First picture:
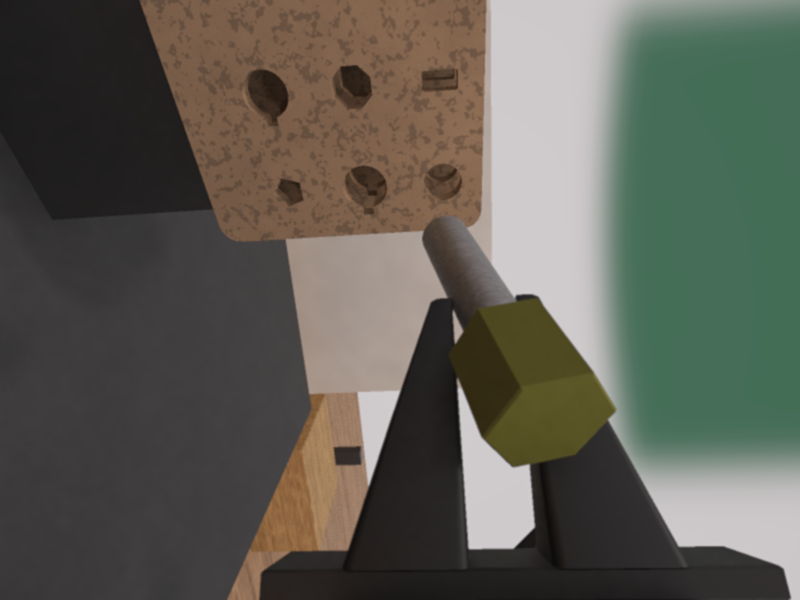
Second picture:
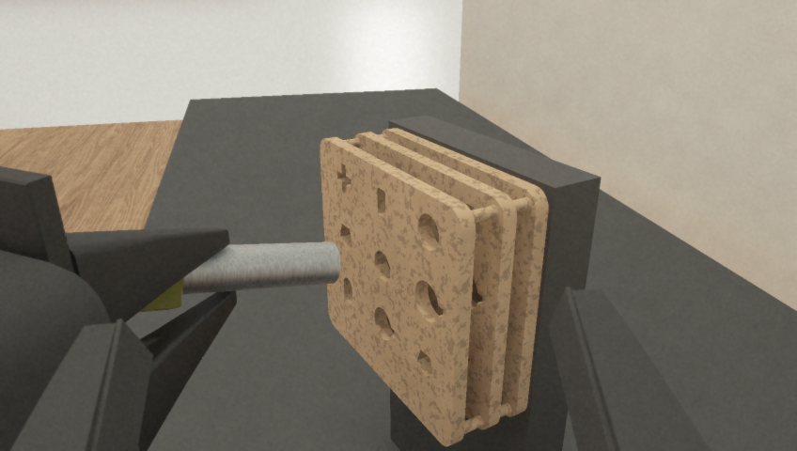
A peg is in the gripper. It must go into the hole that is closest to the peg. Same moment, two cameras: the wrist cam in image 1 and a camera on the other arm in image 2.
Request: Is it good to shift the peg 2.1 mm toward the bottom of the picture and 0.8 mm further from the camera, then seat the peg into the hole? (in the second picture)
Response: Not yet. That move goes the wrong way. Swing the peg's rear end 10 degrees toward the bottom of the picture and 6 degrees further from the camera, pivoting on its tip. Move the peg 2.1 mm toward the top of the picture and 0.8 mm further from the camera. Then slide it straight in.
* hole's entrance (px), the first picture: (442,182)
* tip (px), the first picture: (444,236)
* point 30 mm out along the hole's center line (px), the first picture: (446,213)
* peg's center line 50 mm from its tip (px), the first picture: (496,328)
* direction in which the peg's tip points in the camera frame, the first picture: [-0.18, -0.57, 0.80]
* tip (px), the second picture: (331,262)
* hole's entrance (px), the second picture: (428,232)
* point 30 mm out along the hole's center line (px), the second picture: (362,248)
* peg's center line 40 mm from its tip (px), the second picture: (222,268)
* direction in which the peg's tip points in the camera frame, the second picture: [0.84, -0.01, 0.55]
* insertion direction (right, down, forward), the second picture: [0.86, -0.21, 0.47]
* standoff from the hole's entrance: 44.0 mm
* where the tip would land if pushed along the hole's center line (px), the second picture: (430,237)
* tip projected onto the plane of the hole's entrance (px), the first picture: (439,186)

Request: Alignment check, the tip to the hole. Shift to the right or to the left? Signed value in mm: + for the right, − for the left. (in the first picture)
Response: 1.6

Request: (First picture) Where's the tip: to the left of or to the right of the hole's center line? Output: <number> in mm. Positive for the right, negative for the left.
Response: -1.6
